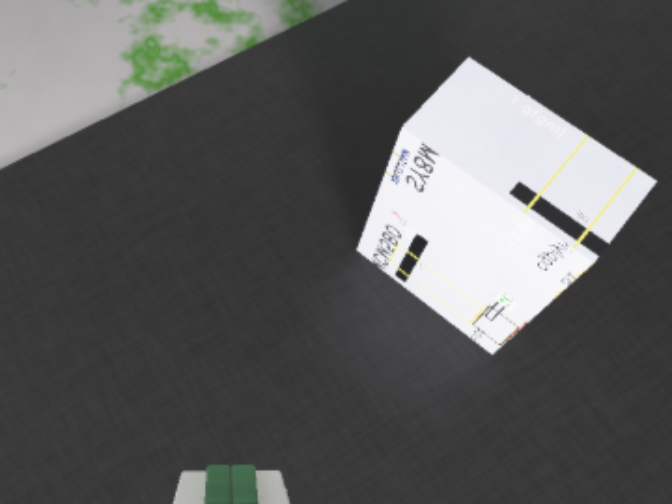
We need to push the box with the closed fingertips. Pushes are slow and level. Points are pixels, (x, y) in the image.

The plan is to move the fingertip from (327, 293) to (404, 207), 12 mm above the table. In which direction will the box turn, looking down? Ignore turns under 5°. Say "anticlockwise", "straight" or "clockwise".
clockwise
